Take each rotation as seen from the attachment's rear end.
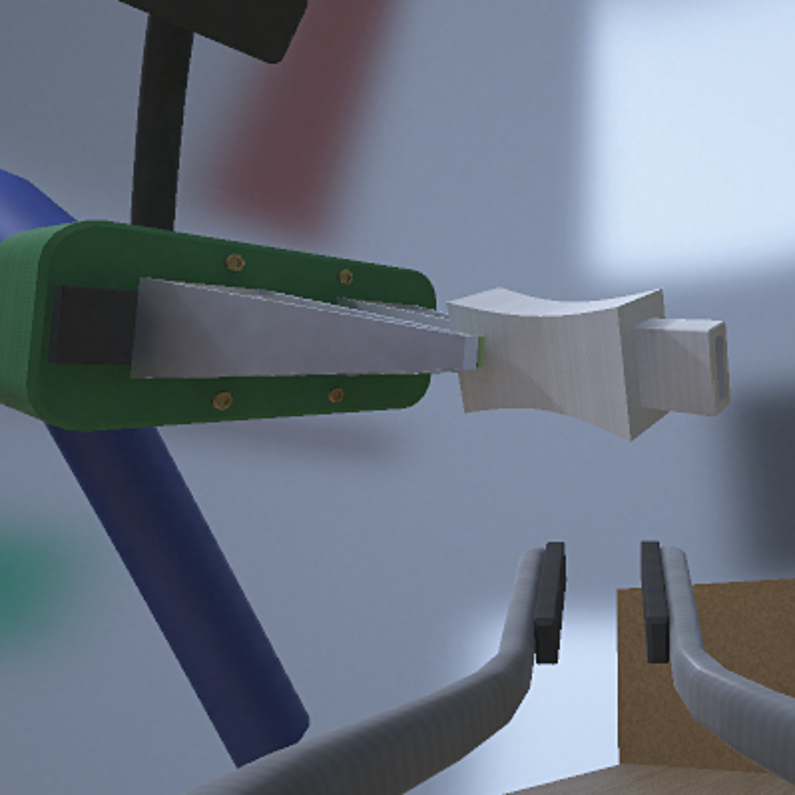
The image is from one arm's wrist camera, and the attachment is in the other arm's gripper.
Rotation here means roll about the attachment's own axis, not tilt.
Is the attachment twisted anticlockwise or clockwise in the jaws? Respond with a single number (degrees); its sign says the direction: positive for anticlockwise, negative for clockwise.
-17

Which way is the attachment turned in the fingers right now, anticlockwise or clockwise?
clockwise
